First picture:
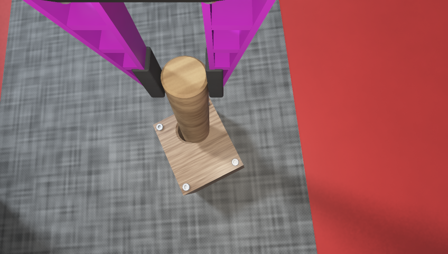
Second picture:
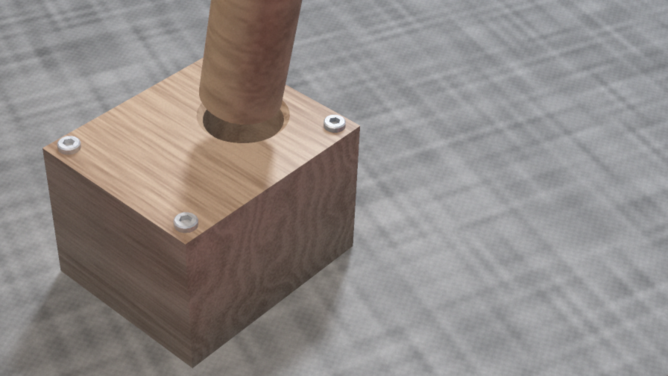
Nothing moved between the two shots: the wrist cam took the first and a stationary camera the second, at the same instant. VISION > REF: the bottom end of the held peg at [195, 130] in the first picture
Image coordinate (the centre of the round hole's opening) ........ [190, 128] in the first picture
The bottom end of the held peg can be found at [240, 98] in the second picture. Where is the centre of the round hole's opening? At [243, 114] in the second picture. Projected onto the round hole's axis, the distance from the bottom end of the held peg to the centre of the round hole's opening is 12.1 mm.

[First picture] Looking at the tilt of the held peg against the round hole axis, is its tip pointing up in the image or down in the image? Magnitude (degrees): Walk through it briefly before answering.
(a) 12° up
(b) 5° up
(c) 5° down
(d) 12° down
Tip at [195, 130]
50 mm back along its center line: [191, 109]
If it were straight, that would be at [180, 115]
The difference has a component of 6.6 px up in the image
At about 1.41 px/mm, that's 6.6 / 1.41 = 4.7 mm
Its back end leans asin(4.7 / 50) = 5° that way, so its tip points down in the image
So: c
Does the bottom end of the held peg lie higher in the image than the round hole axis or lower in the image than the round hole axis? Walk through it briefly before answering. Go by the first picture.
Tip at [195, 130], round hole at [190, 128]
Gap along the axis ≈ 12.1 mm
Pushed straight in, it lands at [198, 132]
Its miss has a component of 3.7 px down in the image
Scale that way ≈ 1.05 px/mm
Offset = 3.7 / 1.05 = 3.5 mm
So: Lower
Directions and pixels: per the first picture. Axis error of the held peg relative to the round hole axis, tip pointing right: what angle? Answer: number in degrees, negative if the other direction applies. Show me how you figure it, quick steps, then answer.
Tip at [195, 130]
50 mm back along its center line: [191, 109]
If it were straight, that would be at [180, 115]
The difference has a component of 10.4 px right
At about 1.42 px/mm, that's 10.4 / 1.42 = 7.3 mm
Its back end leans asin(7.3 / 50) = 8° that way, so its tip points left
So: -8
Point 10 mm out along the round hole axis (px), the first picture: [187, 126]
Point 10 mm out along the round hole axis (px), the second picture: [242, 87]
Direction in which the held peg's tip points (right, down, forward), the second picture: [-0.18, 0.69, 0.71]
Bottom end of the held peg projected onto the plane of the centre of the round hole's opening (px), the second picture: [240, 131]
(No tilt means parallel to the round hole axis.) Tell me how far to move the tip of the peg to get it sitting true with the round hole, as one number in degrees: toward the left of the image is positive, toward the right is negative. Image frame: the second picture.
-8°
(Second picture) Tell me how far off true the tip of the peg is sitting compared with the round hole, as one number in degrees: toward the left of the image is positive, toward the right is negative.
8°
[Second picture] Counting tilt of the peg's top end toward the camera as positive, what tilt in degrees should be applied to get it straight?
-6°
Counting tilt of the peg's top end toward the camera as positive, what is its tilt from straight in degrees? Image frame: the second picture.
6°
